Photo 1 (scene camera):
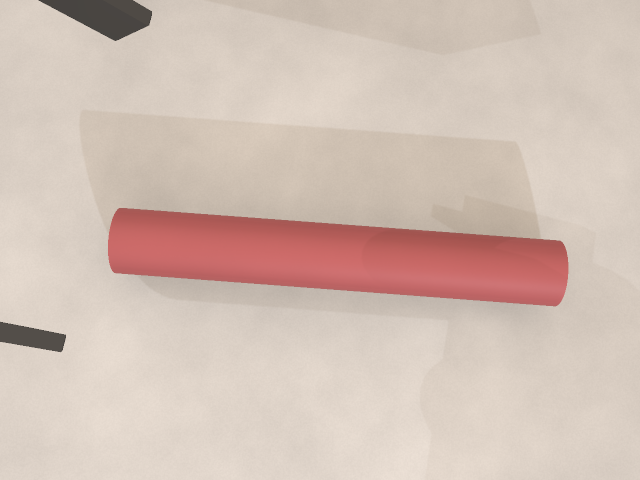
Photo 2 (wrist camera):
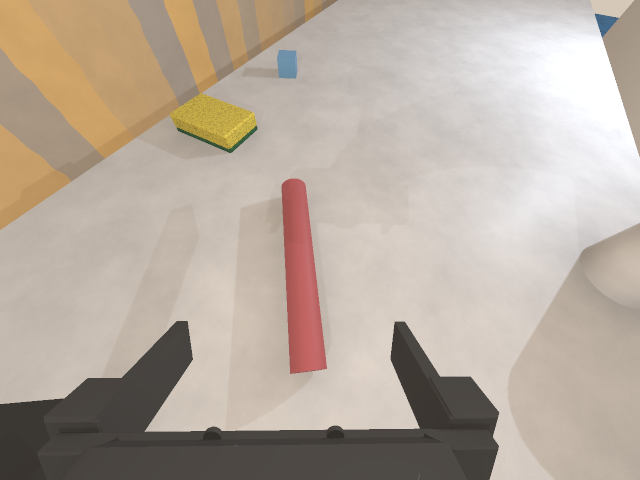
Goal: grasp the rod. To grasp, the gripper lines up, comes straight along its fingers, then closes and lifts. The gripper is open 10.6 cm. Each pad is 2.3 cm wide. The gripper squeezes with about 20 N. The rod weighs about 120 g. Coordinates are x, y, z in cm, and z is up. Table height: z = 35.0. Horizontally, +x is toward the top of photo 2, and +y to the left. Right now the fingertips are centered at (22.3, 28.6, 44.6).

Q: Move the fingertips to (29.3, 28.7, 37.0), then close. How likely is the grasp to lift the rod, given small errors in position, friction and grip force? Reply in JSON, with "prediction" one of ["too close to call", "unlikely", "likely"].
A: {"prediction": "likely"}

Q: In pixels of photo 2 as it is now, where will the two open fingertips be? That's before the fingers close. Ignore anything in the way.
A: (245, 271) and (355, 272)

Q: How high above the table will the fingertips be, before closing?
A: 2.0 cm
